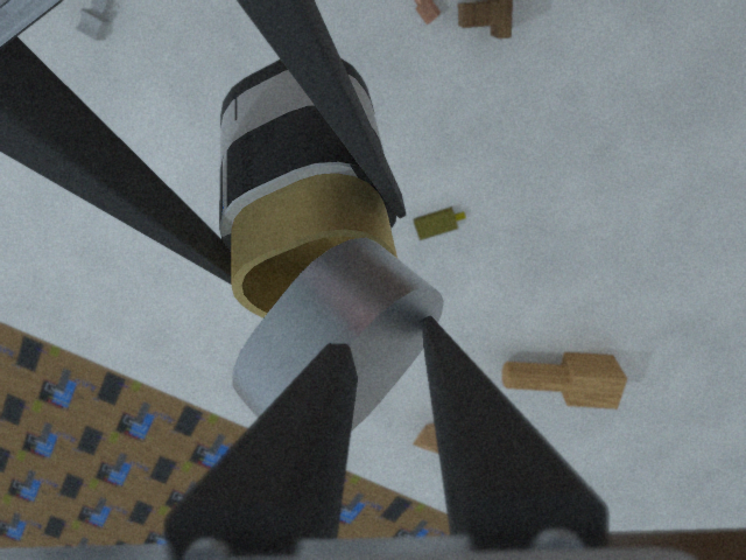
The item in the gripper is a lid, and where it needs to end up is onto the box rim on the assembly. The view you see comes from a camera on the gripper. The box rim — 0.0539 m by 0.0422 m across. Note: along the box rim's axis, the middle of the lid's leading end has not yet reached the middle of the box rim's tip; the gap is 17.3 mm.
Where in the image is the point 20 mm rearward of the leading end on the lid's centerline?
(360, 365)

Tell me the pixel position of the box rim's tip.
(316, 280)

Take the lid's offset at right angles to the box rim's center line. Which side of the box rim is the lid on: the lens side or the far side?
the lens side

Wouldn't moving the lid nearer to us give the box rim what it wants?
No

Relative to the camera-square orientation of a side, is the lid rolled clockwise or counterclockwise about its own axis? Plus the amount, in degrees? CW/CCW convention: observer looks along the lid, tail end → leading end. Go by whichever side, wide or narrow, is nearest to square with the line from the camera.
Counterclockwise, 10.6 degrees

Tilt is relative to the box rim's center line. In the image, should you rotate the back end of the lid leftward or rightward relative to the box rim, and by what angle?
Leftward, 34.7°

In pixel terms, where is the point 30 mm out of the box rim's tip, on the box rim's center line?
(326, 364)

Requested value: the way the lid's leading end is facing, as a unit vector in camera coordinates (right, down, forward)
[-0.68, -0.58, 0.45]

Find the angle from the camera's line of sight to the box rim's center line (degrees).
54.7 degrees

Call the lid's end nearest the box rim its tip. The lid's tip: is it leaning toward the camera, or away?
away

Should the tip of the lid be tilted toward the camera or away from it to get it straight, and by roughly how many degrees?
Toward the camera, 2.4°

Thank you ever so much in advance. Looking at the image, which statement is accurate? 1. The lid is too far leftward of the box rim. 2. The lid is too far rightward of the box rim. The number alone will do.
1

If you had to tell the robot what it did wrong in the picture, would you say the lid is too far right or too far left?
I'd say it's too far left.

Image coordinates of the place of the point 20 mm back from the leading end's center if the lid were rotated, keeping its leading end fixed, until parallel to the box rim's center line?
(321, 383)

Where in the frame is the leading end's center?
(315, 322)

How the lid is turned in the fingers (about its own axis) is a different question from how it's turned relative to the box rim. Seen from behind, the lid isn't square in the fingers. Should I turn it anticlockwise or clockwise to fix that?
clockwise

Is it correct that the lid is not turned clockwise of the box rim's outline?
Yes

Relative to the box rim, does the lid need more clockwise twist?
Yes.

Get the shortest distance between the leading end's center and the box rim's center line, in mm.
3.9 mm
